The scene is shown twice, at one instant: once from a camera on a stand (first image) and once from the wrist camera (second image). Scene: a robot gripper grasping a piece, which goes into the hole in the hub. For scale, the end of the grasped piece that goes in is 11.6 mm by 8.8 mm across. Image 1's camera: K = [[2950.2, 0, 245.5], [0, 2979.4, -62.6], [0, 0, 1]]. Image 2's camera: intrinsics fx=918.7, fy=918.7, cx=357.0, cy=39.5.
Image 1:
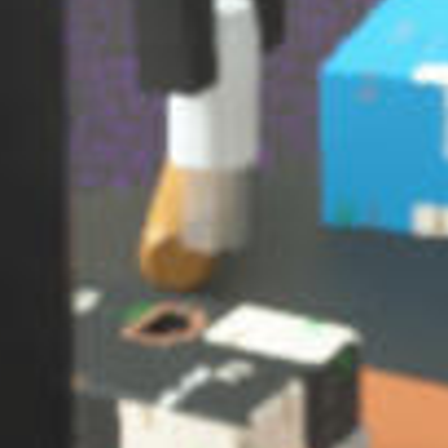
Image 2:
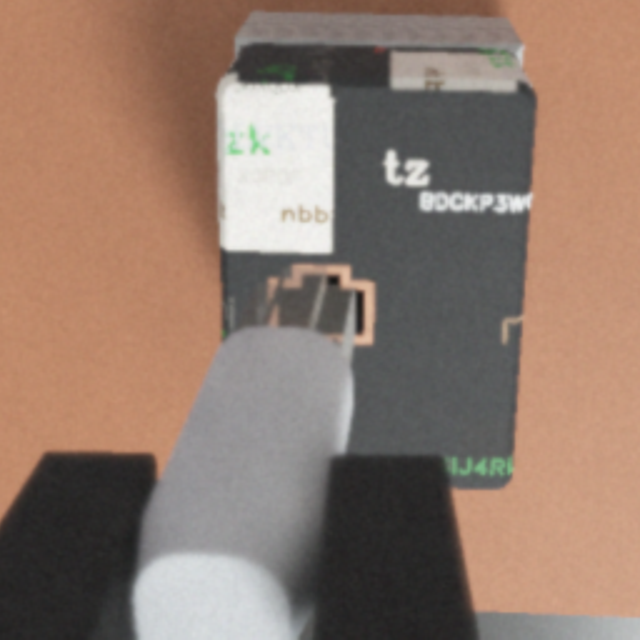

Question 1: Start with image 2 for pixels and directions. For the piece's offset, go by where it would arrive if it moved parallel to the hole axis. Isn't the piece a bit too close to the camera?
Yes
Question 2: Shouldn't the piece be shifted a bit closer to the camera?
No
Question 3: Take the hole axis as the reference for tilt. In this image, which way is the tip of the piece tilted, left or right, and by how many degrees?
Right, 4 degrees
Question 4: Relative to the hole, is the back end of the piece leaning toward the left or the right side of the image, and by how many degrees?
Toward the left side, 4 degrees
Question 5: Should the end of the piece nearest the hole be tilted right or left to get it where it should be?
left
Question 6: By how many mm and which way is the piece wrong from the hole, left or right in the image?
2.0 mm left
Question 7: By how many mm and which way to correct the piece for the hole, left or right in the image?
2.0 mm right
